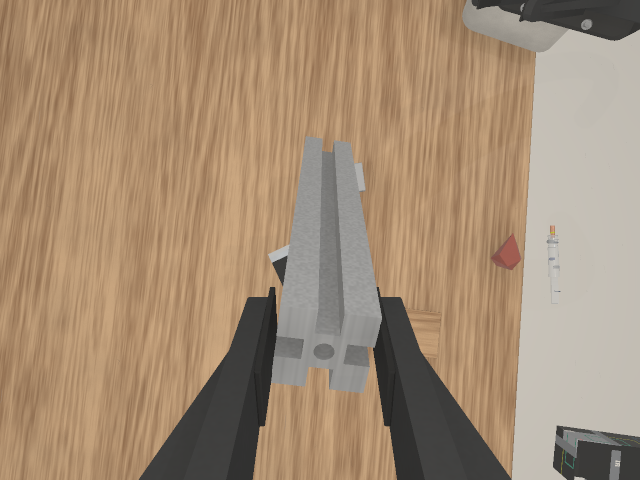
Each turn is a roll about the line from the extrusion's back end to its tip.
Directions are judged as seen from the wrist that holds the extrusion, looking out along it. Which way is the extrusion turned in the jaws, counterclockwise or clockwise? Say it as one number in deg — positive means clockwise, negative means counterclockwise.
8.3
